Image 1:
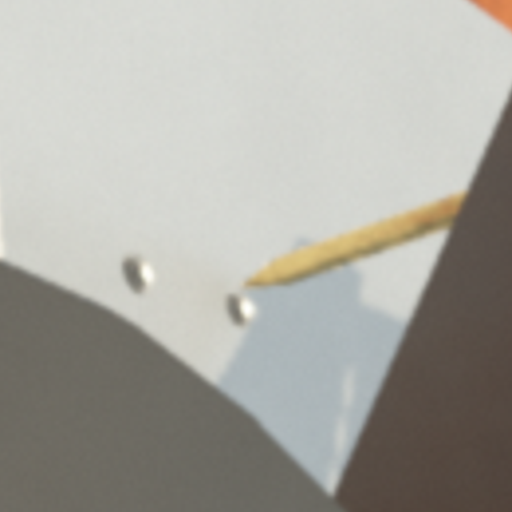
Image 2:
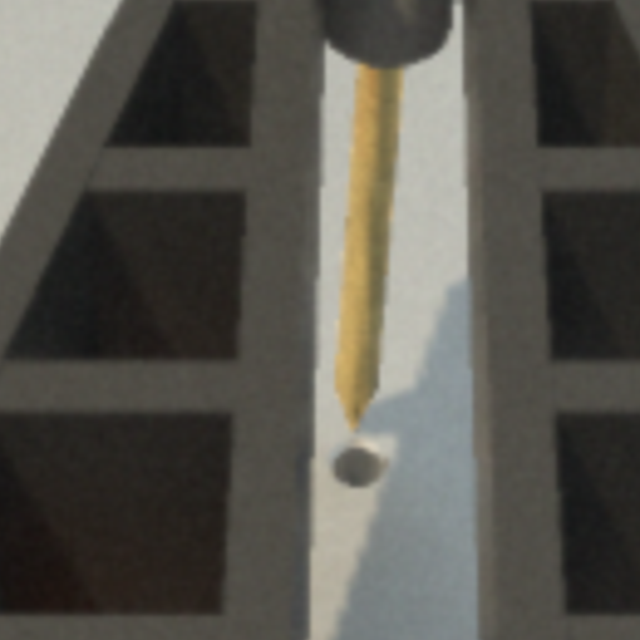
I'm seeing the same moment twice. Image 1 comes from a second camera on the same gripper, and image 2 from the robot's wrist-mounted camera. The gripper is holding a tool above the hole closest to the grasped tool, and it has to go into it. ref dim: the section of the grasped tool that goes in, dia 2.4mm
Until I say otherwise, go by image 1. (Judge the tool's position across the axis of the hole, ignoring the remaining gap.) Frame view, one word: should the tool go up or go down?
down
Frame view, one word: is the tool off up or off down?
up
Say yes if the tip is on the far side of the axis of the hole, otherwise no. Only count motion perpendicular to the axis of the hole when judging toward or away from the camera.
yes
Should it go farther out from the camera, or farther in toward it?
Farther in toward the camera, 1.7 mm.
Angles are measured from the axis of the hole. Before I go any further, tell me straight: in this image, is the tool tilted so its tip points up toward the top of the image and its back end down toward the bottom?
Yes
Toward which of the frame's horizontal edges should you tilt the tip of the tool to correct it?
Toward the bottom edge
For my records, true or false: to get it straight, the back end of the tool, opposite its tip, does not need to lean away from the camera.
True
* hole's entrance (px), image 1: x=238, y=309
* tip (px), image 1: x=243, y=285
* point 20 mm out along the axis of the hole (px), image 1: x=458, y=223
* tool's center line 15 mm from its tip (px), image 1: x=409, y=226
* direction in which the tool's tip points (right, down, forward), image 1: [-0.91, 0.34, 0.24]
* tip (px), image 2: x=352, y=428
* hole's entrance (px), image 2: x=357, y=463
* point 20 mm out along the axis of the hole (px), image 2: x=362, y=201
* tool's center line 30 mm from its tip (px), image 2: x=384, y=18
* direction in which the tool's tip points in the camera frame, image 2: [-0.06, 0.80, 0.59]
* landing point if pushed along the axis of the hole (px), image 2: x=352, y=430
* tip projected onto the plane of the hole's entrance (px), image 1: x=241, y=286
